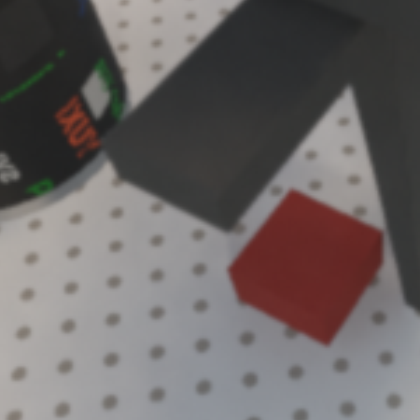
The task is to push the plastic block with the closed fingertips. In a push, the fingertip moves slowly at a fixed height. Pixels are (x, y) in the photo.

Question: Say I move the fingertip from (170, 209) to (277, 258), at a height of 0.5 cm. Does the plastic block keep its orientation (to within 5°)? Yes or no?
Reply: Yes
